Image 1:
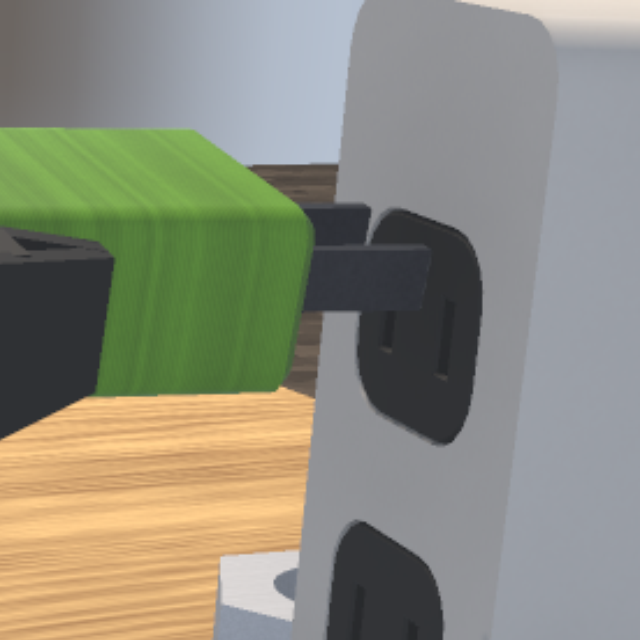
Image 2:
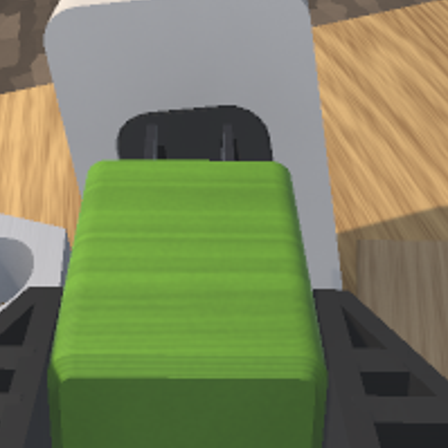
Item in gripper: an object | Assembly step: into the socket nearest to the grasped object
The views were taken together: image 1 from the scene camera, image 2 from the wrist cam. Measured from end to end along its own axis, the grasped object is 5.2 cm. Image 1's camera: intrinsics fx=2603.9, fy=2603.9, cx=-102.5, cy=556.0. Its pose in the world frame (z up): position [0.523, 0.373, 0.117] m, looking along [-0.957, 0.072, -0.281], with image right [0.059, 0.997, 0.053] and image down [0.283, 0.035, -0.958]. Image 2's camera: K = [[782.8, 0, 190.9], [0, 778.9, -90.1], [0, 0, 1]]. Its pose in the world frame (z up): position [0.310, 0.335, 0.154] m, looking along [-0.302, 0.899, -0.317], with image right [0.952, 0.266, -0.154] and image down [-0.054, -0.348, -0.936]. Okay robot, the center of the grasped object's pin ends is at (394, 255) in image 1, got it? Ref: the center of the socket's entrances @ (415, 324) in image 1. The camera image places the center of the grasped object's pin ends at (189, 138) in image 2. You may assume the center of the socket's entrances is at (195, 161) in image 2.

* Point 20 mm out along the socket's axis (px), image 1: (231, 324)
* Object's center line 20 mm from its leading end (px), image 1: (213, 257)
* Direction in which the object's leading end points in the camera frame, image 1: [0.95, -0.05, 0.32]
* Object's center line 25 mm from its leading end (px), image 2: (188, 246)
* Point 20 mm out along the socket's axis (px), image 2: (187, 244)
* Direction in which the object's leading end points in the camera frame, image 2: [0.00, -0.32, 0.95]
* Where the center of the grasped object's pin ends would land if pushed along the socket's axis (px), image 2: (190, 127)
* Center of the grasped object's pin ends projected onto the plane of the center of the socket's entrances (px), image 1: (423, 256)
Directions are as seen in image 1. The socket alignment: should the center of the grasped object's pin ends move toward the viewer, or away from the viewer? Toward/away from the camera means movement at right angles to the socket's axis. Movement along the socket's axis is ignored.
Away
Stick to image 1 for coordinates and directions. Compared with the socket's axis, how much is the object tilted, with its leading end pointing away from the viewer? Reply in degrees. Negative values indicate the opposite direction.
4
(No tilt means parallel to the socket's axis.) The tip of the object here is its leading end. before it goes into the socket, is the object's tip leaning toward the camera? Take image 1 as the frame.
no
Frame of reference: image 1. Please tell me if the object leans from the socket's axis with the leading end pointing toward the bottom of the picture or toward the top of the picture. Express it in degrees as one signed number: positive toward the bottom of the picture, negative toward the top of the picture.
-1
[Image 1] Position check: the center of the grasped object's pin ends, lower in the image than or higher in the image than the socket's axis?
Higher
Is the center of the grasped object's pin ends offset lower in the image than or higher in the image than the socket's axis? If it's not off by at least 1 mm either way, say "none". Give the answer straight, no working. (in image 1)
Higher
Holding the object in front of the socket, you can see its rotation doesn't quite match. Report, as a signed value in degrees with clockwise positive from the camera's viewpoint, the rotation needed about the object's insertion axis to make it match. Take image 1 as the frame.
-9 degrees
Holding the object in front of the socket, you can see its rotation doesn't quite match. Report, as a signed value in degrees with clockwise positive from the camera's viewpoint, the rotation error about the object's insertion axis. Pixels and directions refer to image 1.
+9 degrees
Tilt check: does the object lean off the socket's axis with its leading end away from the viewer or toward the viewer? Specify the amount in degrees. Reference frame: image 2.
1° away
